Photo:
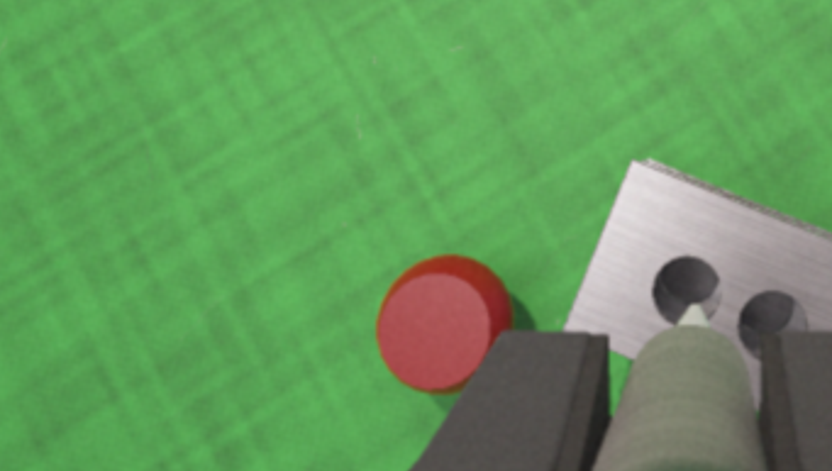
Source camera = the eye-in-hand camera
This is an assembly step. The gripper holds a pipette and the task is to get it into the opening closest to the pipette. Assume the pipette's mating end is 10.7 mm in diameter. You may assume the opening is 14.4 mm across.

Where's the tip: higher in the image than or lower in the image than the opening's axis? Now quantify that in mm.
0.1 mm lower
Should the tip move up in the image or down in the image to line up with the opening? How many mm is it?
0.1 mm up
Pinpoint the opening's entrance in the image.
[686, 291]
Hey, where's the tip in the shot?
[695, 310]
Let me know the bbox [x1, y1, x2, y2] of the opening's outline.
[651, 255, 722, 328]
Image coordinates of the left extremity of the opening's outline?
[651, 291]
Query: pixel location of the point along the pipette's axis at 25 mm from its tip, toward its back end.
[692, 344]
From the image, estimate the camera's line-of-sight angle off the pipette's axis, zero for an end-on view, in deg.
11
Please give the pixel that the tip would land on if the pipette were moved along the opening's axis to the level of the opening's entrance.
[696, 291]
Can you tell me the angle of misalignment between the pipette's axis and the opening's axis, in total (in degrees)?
0
